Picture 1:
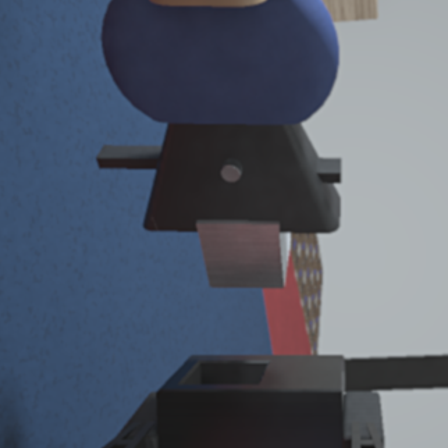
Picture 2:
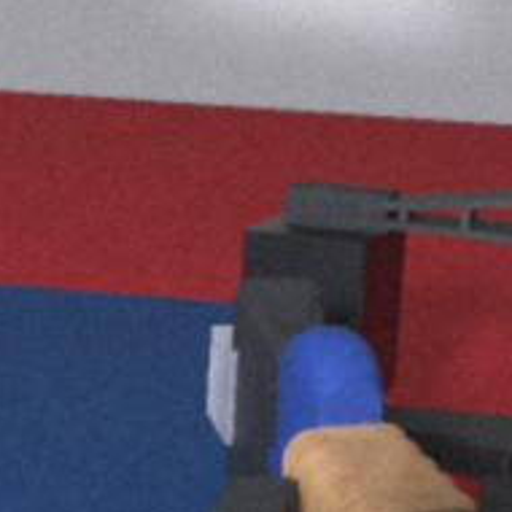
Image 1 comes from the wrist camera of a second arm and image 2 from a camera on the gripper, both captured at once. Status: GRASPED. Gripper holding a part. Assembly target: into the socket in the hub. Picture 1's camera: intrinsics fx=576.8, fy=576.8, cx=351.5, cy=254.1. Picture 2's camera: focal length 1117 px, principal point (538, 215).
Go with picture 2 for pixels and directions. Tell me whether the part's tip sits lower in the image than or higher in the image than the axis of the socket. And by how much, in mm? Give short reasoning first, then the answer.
Tip at (253, 366), socket at (300, 363)
Gap along the axis ≈ 27.6 mm
Pushed straight in, it lands at (301, 334)
Its miss has a component of 29.3 px up in the image
Scale that way ≈ 4.24 px/mm
Offset = 29.3 / 4.24 = 6.9 mm
Final answer: higher, 6.9 mm

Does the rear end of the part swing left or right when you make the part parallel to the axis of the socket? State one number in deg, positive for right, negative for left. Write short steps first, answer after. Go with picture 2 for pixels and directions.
Tip at (253, 366)
50 mm back along its center line: (318, 451)
If it were straight, that would be at (129, 449)
The difference has a component of 165.2 px right
At about 5.8 px/mm, that's 165.2 / 5.8 = 28.5 mm
Its rear end leans asin(28.5 / 50) = 35° that way, so its tip points left
Final answer: -35

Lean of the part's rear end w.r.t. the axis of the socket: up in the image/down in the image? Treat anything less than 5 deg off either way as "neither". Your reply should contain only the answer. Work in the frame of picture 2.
neither

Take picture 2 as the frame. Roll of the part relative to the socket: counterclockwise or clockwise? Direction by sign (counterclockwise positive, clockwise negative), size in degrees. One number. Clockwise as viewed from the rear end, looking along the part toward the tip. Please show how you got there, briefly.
Across its tip, its midline runs from (211, 368) to (293, 364)
Matched to the socket, that would run from (211, 368) to (293, 364)
So it's rolled about 0°
Final answer: 0

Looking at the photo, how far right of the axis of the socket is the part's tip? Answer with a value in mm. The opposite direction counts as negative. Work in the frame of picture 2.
0.5
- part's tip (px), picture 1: (252, 264)
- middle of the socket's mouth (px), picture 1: (227, 371)
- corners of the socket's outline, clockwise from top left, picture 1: (200, 361), (268, 361), (257, 383), (180, 383)
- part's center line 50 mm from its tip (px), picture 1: (226, 72)
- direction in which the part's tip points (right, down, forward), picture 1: [-0.01, 0.75, 0.66]
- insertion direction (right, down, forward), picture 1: [0.00, 0.99, 0.11]
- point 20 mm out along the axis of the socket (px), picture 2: (266, 388)
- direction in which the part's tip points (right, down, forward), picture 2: [-0.44, -0.16, 0.88]
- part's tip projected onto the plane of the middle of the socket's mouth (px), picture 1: (254, 371)
